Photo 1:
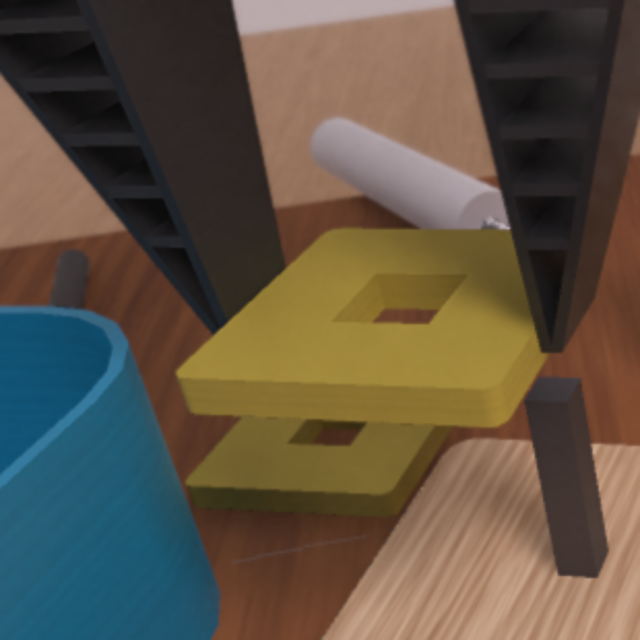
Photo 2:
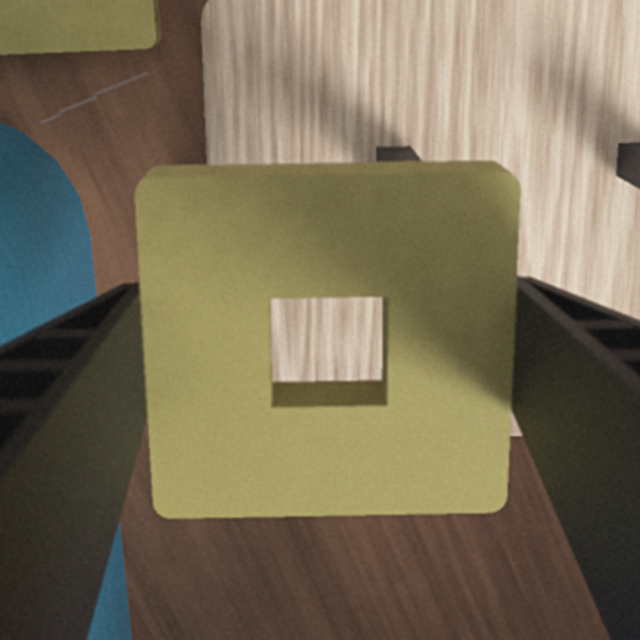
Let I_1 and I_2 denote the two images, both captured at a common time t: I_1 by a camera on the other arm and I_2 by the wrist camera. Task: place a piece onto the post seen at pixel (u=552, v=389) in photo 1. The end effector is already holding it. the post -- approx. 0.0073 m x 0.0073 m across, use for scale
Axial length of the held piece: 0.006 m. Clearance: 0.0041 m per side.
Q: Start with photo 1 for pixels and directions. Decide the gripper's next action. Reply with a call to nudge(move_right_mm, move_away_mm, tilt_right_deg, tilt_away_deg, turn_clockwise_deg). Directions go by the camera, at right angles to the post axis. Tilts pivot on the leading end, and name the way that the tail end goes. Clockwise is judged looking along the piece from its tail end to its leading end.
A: nudge(20.0, 1.8, 0, 0, 0)
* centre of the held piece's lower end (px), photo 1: (409, 333)
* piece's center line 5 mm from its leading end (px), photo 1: (402, 304)
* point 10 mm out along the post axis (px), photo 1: (543, 335)
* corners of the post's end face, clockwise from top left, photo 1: (538, 376), (580, 377), (567, 402), (524, 400)
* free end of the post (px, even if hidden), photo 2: (427, 219)
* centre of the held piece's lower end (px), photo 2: (326, 330)
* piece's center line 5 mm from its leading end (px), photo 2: (328, 348)
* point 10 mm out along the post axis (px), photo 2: (440, 241)
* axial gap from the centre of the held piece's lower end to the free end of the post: 15.9 mm
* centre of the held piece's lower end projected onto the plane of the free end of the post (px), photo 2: (321, 282)
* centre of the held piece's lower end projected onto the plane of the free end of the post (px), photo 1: (430, 420)
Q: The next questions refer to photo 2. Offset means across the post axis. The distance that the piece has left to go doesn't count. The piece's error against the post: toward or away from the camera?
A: Away
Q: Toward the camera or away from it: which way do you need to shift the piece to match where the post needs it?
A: Toward
